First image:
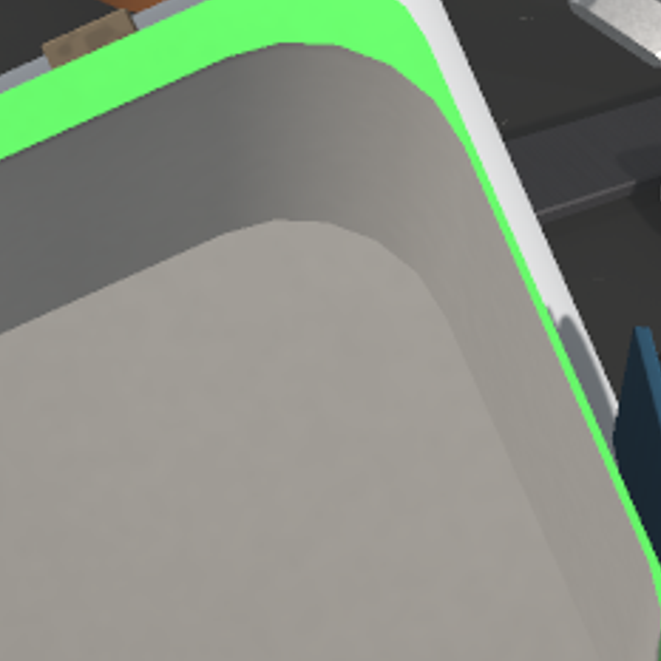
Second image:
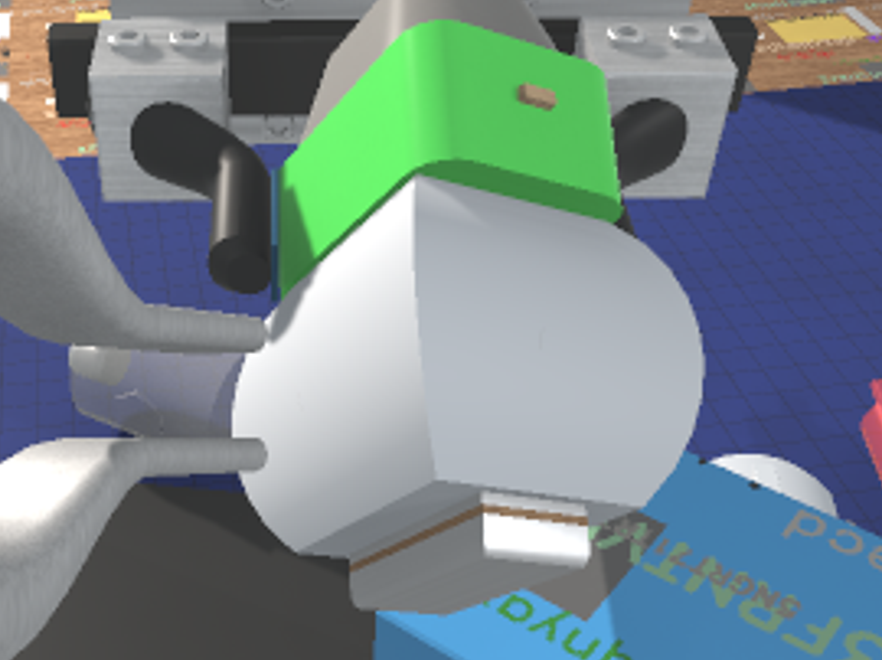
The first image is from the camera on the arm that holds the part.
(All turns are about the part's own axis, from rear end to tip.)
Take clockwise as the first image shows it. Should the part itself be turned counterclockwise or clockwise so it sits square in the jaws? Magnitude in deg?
Clockwise, 26 degrees

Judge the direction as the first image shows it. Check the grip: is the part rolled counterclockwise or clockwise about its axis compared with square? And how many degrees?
Counterclockwise, 26 degrees

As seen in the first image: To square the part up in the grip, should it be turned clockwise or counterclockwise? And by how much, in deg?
Clockwise, 26 degrees

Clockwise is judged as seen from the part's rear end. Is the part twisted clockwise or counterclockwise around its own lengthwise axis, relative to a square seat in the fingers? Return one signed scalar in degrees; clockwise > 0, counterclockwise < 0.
-26
